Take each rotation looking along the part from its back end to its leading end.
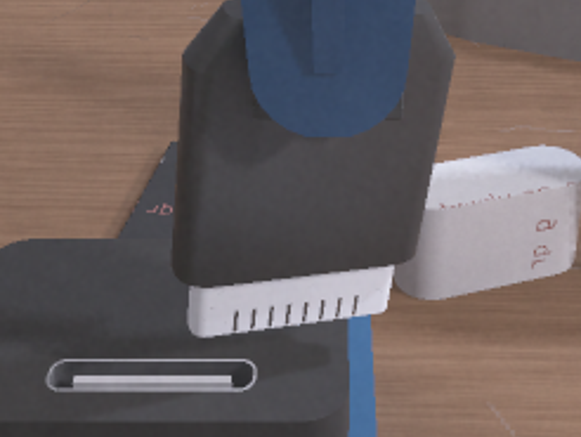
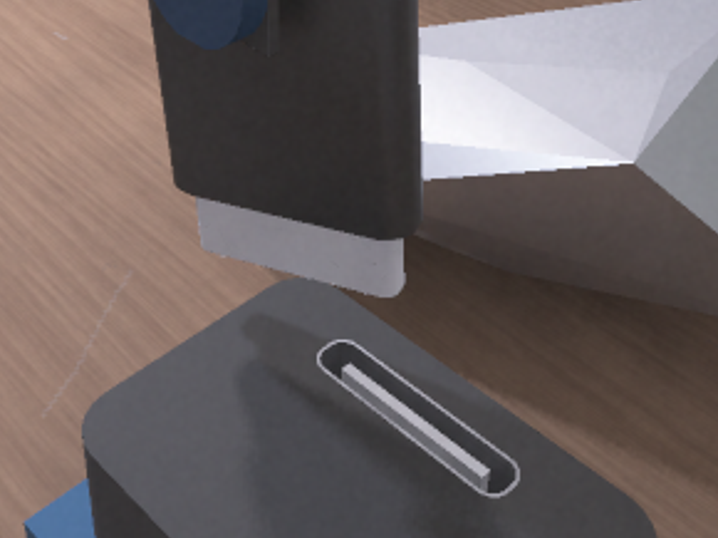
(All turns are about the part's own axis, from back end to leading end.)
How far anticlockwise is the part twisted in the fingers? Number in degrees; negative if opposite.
19
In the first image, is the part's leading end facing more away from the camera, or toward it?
away
